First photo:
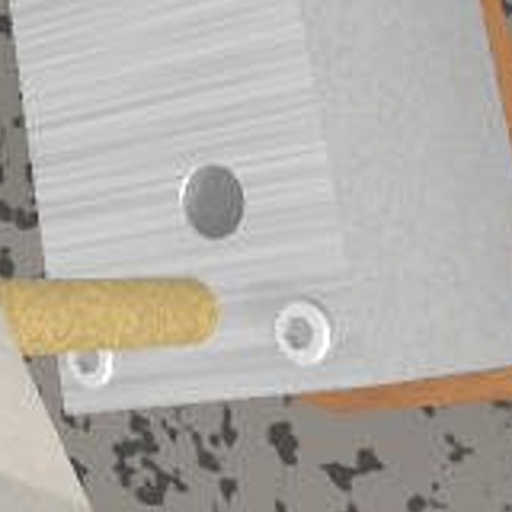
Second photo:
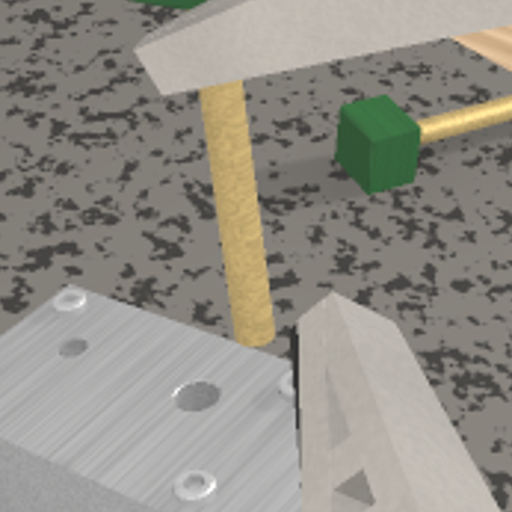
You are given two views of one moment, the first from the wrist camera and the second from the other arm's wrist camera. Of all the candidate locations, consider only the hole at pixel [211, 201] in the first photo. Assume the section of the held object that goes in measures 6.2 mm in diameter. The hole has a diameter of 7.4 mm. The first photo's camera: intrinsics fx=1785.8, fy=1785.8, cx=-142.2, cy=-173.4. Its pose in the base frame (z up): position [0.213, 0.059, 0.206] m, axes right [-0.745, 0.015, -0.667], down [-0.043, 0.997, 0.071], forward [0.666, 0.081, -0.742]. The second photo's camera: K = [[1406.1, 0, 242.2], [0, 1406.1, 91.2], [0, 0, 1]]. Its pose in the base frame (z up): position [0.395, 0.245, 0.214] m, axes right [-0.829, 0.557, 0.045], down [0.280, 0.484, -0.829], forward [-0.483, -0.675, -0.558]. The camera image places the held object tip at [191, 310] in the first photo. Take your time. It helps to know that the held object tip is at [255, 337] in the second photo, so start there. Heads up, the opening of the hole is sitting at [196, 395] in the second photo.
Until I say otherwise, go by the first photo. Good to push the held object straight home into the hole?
Not yet. Tilt the held object's tail end 2° away from the viewer, pivoting on its tip. Move the held object 10 mm toward the top of the picture and 5 mm away from the viewer. Then guide it straight in.
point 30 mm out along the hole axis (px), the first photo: [23, 202]
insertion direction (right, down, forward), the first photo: [0.71, 0.14, 0.69]
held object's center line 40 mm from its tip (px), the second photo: [222, 100]
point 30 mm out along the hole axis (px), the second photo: [167, 236]
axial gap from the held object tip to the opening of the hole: 12 mm
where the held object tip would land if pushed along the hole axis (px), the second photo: [265, 401]
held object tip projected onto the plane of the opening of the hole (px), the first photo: [263, 304]

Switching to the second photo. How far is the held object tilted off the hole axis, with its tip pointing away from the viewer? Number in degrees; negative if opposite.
-2

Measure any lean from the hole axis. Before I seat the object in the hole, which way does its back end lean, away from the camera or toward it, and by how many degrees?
Away from the camera, by 2 degrees.
